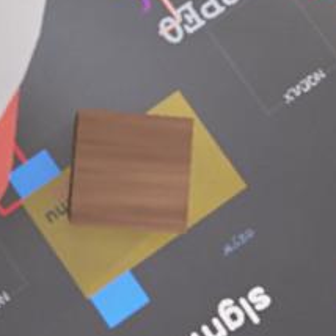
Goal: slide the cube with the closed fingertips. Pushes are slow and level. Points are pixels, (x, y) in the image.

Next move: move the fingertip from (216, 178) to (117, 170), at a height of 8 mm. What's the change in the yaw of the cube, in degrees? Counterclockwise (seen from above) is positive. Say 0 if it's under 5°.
0

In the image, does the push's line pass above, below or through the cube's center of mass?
Through it

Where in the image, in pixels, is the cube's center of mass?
(124, 170)

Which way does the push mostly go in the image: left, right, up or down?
left
